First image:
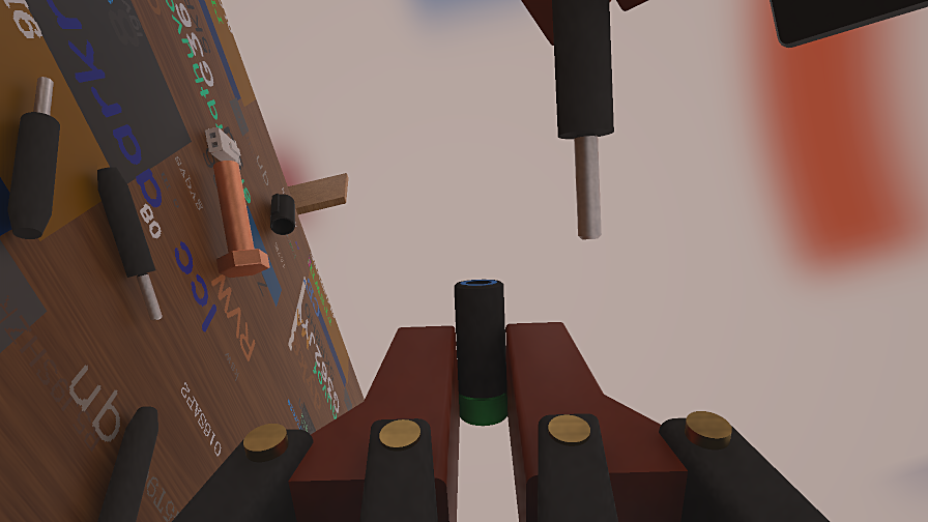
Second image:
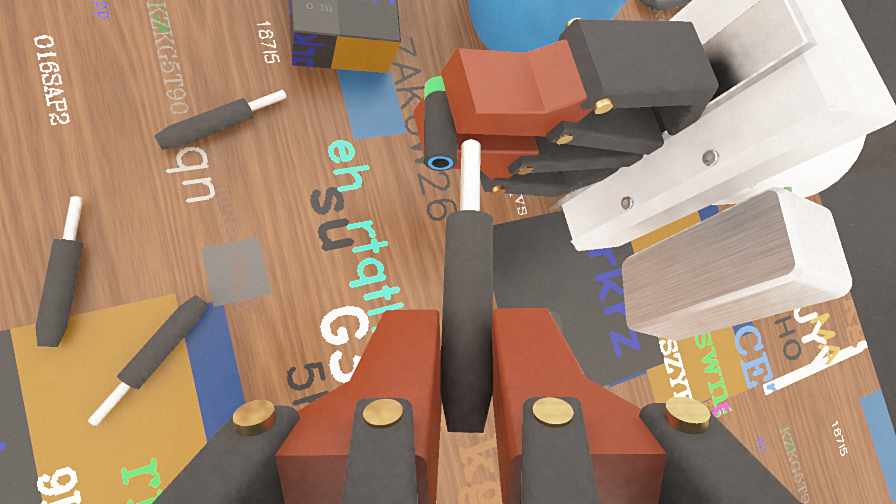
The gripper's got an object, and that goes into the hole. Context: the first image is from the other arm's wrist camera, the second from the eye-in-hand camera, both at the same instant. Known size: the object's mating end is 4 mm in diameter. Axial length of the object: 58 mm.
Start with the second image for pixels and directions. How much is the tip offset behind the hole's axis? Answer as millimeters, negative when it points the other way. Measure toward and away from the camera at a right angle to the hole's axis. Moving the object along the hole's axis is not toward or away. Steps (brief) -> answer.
The second image: tip at (471,143), hole at (440,163)
The first image: tip at (589,239), hole at (478,282)
Let g be the gap along the axis, d the offset away from the second image's camera, and s the offset to the right in the second image
s ≈ 7.1 mm
In the second image it looks -4.1 mm out along the axis: 0.85 g + 0.52 d - 0.02 s = -4.1
In the first image it looks 19.7 mm across the axis (right is positive): -0.88 d + 0.47 s = 19.7
Solving: g = 6.7 mm, d = -18.6 mm
=> -18.6
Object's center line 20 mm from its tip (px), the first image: (585,122)
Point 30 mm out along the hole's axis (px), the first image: (471,104)
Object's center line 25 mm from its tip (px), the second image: (468,253)
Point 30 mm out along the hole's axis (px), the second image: (440,275)
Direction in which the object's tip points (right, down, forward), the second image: [0.03, -0.93, 0.36]
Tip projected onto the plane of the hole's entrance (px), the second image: (470,117)
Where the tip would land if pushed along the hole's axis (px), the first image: (590,276)
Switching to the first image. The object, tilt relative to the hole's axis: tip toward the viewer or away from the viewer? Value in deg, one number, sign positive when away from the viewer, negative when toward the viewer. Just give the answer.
-2
